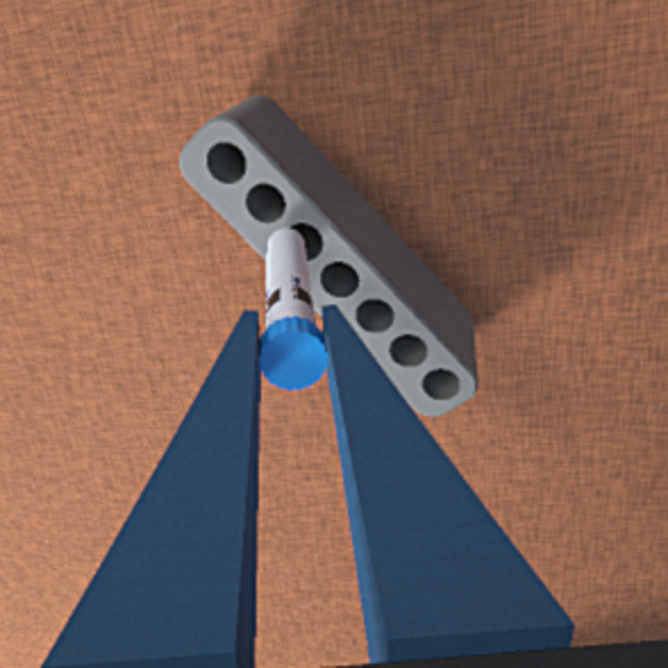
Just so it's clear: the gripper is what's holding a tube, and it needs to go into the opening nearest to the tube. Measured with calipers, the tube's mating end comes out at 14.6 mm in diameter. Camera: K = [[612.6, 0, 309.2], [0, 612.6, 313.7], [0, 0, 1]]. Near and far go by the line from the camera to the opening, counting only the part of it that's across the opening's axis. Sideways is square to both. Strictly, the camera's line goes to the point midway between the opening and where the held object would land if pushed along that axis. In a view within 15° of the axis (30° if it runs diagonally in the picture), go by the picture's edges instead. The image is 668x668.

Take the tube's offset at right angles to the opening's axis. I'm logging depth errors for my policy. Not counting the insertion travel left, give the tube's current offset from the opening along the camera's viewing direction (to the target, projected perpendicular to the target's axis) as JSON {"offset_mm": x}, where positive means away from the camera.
{"offset_mm": 3}

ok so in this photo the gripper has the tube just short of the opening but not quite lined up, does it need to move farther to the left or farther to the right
farther to the right

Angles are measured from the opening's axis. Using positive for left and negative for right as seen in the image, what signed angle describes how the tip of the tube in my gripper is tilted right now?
11°

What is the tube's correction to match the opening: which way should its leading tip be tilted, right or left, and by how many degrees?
Right, 11 degrees

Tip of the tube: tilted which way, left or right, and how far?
11° to the left

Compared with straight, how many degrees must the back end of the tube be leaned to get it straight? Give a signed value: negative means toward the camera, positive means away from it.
+9°

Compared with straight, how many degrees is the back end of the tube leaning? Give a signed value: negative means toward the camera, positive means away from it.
-9°

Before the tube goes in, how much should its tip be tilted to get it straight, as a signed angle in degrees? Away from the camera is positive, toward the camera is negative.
-9°
